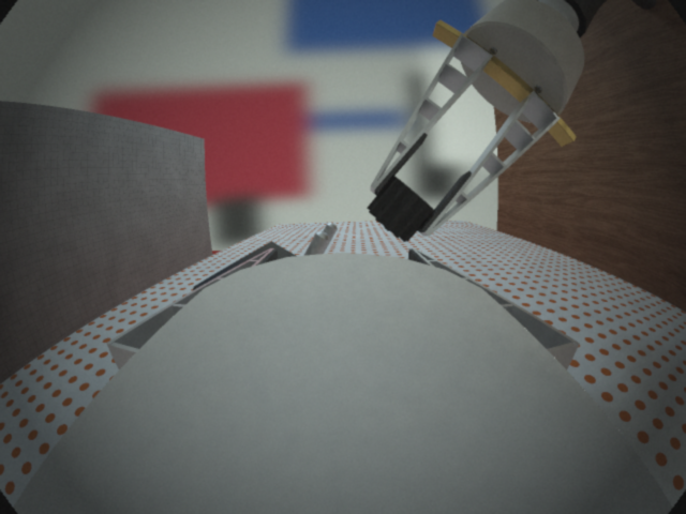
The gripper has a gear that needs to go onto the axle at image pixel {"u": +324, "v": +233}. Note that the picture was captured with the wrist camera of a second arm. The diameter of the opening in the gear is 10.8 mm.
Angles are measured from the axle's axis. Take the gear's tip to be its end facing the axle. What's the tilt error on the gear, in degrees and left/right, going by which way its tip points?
8° left
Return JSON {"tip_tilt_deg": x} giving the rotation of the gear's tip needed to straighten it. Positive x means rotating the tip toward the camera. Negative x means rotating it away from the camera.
{"tip_tilt_deg": 8}
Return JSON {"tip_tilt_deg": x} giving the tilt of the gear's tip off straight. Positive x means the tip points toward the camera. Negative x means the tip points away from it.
{"tip_tilt_deg": -8}
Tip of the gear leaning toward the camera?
No
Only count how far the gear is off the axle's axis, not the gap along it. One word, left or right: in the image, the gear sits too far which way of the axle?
right
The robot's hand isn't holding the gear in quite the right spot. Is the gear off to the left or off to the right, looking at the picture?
It's off to the right.
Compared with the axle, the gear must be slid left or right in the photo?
Left
